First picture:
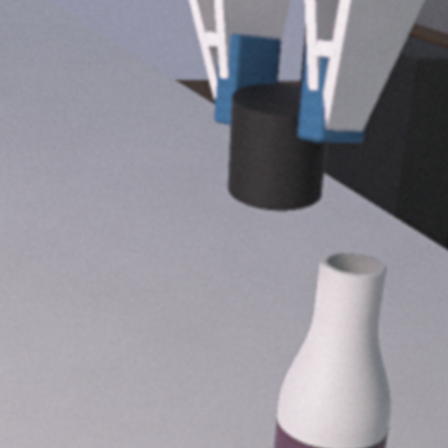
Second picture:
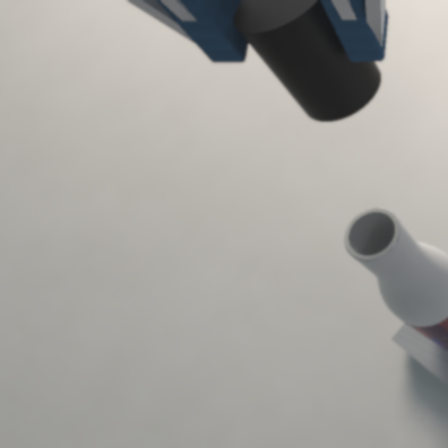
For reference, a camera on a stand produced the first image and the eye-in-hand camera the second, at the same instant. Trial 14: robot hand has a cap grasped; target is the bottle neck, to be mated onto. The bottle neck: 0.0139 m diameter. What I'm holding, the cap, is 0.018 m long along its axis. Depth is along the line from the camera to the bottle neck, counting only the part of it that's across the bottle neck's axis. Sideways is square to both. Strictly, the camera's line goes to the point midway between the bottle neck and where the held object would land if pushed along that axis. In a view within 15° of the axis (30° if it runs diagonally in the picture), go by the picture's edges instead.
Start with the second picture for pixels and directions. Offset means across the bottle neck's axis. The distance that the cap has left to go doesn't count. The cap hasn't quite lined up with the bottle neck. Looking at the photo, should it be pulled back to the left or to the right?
It should be pulled back to the left.
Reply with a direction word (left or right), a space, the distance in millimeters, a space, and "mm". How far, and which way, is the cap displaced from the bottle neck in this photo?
right 14.0 mm
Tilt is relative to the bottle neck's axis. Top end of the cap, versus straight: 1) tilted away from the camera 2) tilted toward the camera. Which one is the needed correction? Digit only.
2
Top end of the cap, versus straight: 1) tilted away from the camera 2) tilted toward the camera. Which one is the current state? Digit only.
1
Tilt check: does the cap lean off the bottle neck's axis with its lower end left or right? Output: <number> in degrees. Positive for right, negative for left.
0
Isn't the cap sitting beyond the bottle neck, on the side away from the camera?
Yes
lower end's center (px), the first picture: (274, 192)
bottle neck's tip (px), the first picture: (353, 263)
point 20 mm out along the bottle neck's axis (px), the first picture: (366, 168)
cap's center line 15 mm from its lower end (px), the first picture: (280, 113)
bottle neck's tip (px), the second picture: (371, 233)
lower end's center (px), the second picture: (342, 91)
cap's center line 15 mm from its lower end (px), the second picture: (291, 13)
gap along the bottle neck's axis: 18.0 mm
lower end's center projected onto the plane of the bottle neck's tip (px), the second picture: (381, 151)
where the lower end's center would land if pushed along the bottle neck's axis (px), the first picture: (266, 282)
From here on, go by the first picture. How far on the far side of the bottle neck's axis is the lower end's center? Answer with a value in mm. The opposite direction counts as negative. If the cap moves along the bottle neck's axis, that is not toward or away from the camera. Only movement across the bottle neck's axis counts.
-15.9
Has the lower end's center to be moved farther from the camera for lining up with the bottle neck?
yes
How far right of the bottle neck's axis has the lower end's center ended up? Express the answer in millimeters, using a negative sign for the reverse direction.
-16.9
